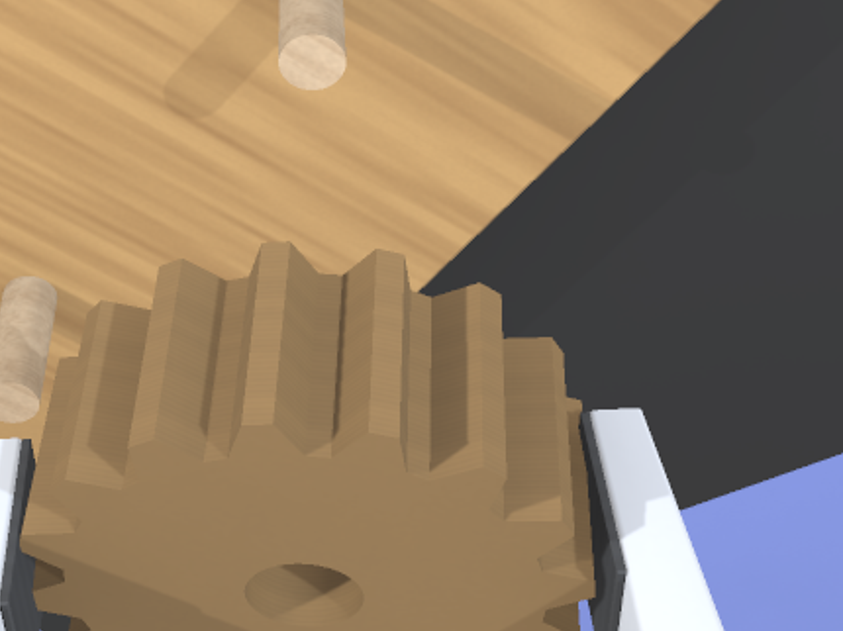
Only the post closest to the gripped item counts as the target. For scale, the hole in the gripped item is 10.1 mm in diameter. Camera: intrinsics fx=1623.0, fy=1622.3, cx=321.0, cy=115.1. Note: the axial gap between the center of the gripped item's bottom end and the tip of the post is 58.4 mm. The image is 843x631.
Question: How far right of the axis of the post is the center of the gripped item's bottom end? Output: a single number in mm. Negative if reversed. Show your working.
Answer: Leading end at (316, 417), post at (312, 62)
Gap along the axis ≈ 58.4 mm
Pushed straight on, it lands at (310, 60)
Its miss has a component of 2.0 px left
Scale that way ≈ 8.22 px/mm
Offset = 2.0 / 8.22 = 0.2 mm
Final answer: -0.2

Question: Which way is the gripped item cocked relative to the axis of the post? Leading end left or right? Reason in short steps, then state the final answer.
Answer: Leading end at (316, 417)
10 mm back along its center line: (310, 511)
If it were straight, that would be at (318, 502)
The difference has a component of 8.5 px left
At about 11.36 px/mm, that's 8.5 / 11.36 = 0.7 mm
Its tail end leans asin(0.7 / 10) = 4° that way, so its leading end points right
Final answer: Right

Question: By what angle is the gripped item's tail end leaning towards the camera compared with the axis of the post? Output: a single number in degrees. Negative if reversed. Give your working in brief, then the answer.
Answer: If it were straight, the gripped item would be seen about 47° from end-on
It's seen about 54° from end-on
Its tail end leans 54 - 47 = 7° away from the camera, so its leading end points towards the camera
Final answer: -7

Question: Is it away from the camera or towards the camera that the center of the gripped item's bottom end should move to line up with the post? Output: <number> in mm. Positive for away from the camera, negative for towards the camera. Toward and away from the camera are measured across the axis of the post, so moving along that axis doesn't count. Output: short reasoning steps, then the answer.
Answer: Leading end at (316, 417), post at (312, 62)
Gap along the axis ≈ 58.4 mm
Pushed straight on, it lands at (310, 60)
Its miss has a component of 2.0 px towards the camera
Scale that way ≈ 6.77 px/mm
Offset = 2.0 / 6.77 = 0.3 mm
Final answer: 0.3
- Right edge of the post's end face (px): (346, 62)
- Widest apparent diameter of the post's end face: 68 px
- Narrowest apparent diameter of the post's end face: 55 px
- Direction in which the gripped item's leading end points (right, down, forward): [0.06, -0.69, 0.72]
